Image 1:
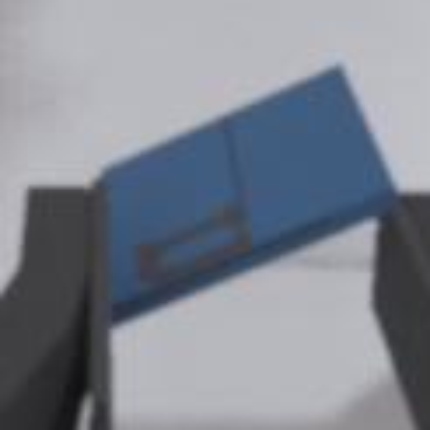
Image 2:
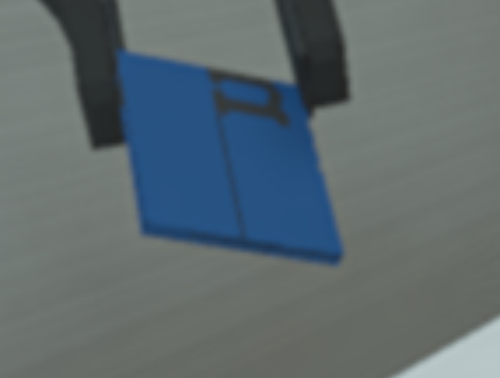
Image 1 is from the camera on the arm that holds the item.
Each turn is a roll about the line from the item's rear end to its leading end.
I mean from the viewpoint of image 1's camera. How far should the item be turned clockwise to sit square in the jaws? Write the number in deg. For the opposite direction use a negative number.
26
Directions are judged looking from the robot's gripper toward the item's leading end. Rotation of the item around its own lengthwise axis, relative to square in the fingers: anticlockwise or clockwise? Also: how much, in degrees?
26° anticlockwise
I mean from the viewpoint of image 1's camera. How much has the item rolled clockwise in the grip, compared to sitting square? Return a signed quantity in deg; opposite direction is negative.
-26
